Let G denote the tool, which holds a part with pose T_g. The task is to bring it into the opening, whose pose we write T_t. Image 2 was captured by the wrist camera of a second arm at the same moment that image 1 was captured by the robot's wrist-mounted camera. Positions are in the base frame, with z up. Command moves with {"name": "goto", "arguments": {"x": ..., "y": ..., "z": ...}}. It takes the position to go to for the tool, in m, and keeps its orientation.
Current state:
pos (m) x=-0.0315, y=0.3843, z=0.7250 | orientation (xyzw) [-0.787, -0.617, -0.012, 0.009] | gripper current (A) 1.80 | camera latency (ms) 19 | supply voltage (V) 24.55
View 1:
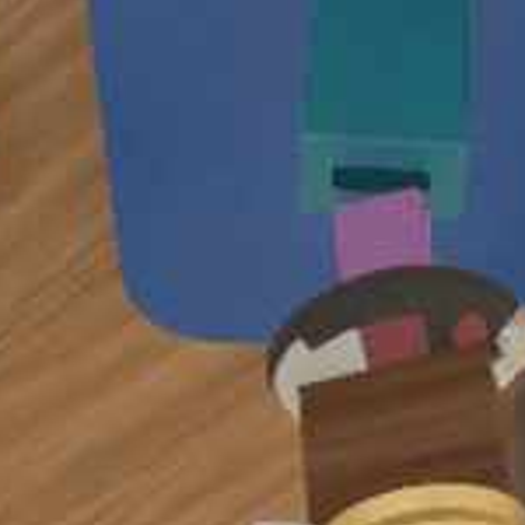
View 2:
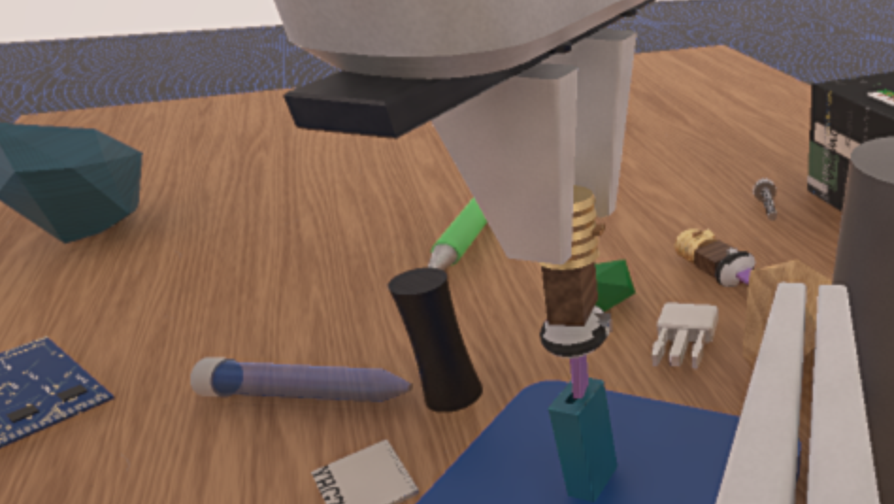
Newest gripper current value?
1.80 A
